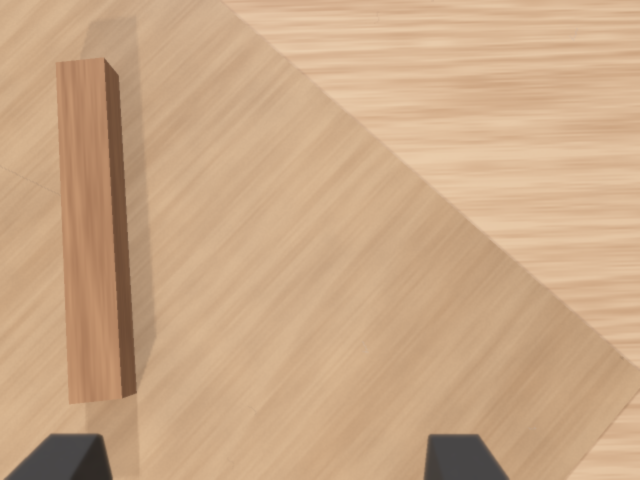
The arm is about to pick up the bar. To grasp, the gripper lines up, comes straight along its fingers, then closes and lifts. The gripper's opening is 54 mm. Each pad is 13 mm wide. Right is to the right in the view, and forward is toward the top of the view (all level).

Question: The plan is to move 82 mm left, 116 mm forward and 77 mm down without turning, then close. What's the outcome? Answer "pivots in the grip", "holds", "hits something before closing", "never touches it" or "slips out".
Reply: never touches it

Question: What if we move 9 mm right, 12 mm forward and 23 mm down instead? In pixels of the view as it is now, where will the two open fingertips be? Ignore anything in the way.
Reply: (196, 374) and (449, 374)

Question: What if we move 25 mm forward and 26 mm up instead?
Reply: (44, 306) and (455, 305)

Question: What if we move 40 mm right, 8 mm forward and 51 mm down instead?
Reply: (338, 380) and (545, 380)
